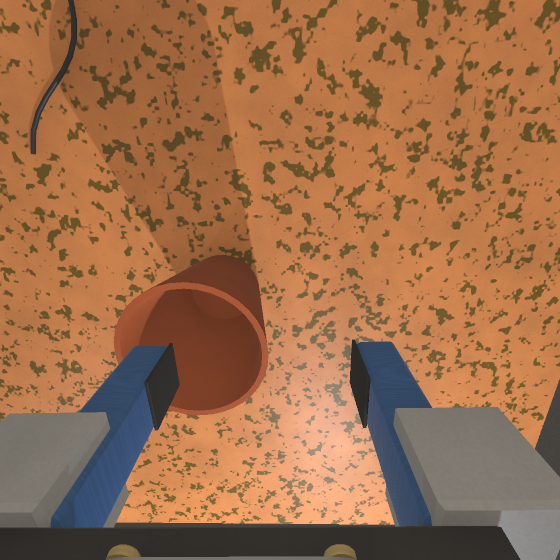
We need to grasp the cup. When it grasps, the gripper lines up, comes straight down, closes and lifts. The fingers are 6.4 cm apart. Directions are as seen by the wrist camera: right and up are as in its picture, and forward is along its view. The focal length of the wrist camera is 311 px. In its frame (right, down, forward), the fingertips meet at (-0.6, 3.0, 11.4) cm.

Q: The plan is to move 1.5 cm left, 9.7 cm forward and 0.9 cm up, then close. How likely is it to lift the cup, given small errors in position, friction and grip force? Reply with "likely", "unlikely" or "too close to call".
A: likely

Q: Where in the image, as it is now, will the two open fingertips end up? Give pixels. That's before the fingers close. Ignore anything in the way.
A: (201, 313) and (295, 311)

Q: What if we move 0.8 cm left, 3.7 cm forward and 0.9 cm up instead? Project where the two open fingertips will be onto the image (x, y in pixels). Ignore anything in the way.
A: (186, 325) and (317, 323)

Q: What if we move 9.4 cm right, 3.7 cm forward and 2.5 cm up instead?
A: (394, 293) and (527, 290)
